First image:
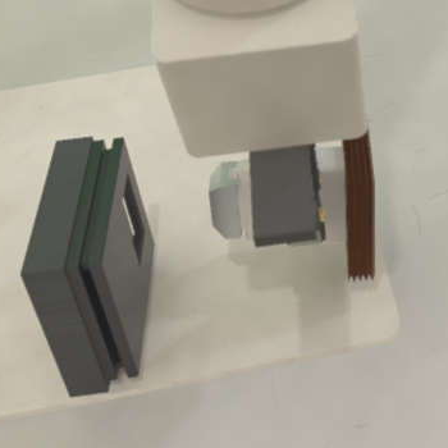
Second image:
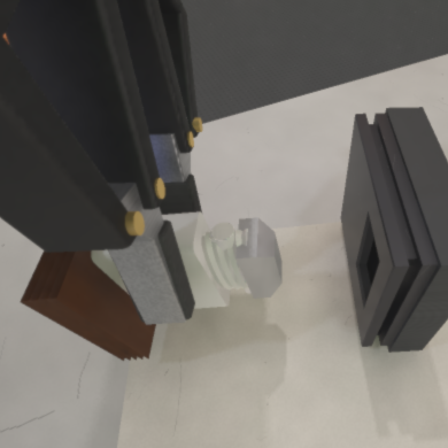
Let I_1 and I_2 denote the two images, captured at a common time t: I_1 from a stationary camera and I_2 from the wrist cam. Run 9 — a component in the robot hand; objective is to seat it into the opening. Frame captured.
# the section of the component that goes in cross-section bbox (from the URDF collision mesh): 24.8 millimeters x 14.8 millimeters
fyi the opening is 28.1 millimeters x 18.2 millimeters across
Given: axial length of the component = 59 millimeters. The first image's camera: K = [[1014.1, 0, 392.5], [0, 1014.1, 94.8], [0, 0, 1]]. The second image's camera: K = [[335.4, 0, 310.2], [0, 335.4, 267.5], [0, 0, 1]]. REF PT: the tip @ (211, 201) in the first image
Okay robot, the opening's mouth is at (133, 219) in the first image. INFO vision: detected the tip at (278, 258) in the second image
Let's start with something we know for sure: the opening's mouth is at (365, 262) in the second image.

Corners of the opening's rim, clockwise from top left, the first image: (127, 175), (144, 230), (139, 263), (122, 207)
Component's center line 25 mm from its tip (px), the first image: (279, 197)
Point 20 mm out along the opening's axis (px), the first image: (187, 212)
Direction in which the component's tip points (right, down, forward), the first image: [-1.00, 0.04, -0.08]
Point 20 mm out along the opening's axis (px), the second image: (307, 265)
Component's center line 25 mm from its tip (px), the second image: (203, 264)
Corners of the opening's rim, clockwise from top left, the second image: (368, 215), (378, 260), (363, 305), (356, 264)
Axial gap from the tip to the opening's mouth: 30 mm
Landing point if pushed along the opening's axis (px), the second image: (367, 254)
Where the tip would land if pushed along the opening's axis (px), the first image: (131, 211)
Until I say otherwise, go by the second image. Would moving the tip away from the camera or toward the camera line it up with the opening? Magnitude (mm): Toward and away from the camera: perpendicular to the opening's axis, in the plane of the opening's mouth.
3 mm away
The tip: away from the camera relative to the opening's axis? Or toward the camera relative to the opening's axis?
Toward
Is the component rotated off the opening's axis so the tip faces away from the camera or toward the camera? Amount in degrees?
5° toward
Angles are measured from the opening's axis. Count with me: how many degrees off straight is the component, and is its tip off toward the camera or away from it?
5 degrees, toward the camera.
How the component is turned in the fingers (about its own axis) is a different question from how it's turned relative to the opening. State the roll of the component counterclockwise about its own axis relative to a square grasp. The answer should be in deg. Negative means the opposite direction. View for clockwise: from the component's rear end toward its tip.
-19
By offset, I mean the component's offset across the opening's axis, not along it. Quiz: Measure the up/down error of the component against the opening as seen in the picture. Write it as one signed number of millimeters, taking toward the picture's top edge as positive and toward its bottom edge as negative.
+3 mm
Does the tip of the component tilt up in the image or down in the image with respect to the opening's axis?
Up
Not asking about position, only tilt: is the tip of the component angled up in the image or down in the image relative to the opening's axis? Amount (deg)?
2° up
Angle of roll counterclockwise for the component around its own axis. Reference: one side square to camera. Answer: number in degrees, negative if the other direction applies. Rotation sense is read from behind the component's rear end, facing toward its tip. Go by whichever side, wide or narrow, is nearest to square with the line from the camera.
35
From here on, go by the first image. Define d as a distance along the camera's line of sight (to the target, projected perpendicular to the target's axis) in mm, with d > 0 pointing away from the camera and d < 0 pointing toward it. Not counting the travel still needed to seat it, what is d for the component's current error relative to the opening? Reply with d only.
-3
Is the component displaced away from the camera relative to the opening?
No
